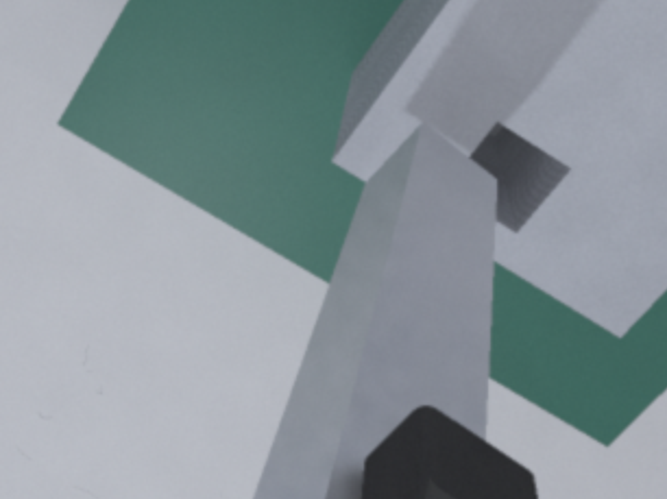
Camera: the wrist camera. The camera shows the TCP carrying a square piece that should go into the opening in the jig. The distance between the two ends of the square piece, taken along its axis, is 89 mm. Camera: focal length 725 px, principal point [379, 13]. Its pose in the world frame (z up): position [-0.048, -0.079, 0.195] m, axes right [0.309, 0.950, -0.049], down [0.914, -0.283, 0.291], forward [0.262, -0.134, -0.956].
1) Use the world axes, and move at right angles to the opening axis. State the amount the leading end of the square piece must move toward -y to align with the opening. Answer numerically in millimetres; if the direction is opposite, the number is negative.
-13
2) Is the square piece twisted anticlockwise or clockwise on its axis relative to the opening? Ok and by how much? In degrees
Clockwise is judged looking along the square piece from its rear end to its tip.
clockwise, 4°
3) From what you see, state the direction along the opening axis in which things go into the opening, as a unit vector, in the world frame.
[0.00, 0.00, -1.00]
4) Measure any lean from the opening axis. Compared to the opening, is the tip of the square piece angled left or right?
Right.
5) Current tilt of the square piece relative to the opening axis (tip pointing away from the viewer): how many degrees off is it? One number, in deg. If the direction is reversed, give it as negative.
-1
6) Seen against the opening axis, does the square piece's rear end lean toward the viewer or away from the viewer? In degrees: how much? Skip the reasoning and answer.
away, 1°
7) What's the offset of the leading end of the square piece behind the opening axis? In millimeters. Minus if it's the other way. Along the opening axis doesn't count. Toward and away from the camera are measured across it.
-9
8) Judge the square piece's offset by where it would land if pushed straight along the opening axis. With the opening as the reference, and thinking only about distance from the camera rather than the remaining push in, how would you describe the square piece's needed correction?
Further from the camera
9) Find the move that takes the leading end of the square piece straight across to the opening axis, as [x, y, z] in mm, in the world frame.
[11.3, 12.9, 0.0]
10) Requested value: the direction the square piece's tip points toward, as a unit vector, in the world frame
[0.00, 0.13, -0.99]
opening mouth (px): [507, 178]
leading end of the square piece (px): [430, 181]
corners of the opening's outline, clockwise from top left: [497, 121], [571, 168], [516, 233], [443, 188]
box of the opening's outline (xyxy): [443, 121, 571, 233]
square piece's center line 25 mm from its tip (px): [411, 271]
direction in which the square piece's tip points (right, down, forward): [0.18, -0.32, 0.93]
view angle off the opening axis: 30°
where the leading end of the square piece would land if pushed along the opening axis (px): [429, 146]
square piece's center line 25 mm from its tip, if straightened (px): [433, 268]
